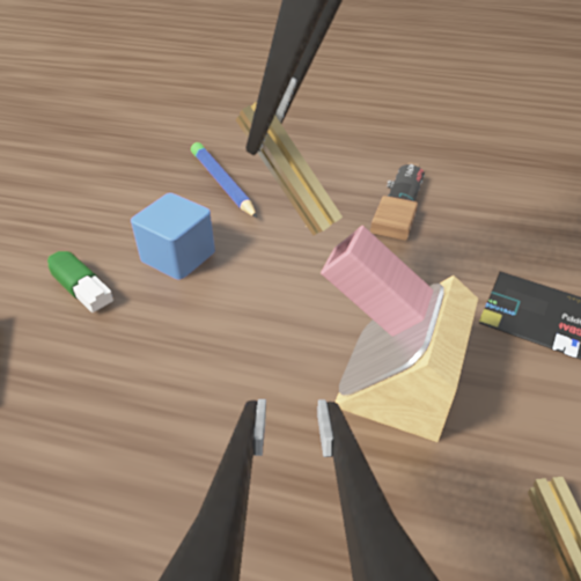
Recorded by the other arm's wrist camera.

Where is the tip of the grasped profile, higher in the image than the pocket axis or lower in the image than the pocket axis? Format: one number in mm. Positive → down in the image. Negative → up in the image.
-2.9
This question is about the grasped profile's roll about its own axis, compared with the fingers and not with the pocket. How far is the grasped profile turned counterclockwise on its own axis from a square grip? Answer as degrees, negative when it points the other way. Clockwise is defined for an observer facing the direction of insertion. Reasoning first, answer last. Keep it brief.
Across its tip, its midline runs from (317,233) to (337,219)
Square in the fingers, that would run from (321,231) to (333,221)
So it's rolled about 27° clockwise
So: -27
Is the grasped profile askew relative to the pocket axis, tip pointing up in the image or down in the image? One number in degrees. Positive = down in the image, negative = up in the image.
14
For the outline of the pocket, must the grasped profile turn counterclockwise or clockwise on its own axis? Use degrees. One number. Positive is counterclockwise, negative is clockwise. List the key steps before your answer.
Across its tip, its midline runs from (317,233) to (337,219)
Matched to the pocket, that would run from (321,231) to (333,221)
So it's rolled about 26° clockwise
So: 26
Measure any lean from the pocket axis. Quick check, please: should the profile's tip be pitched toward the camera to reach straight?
No
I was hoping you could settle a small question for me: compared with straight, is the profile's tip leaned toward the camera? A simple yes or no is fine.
Yes
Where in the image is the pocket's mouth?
(341,249)
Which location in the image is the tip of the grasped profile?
(327,226)
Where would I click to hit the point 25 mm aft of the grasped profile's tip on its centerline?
(291,171)
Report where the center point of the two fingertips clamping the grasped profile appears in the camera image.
(262,139)
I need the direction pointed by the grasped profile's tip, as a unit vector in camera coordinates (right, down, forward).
[0.56, 0.82, 0.12]
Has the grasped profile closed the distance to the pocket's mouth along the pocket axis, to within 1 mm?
No
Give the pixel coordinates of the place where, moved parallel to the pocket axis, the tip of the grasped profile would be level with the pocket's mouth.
(347,244)
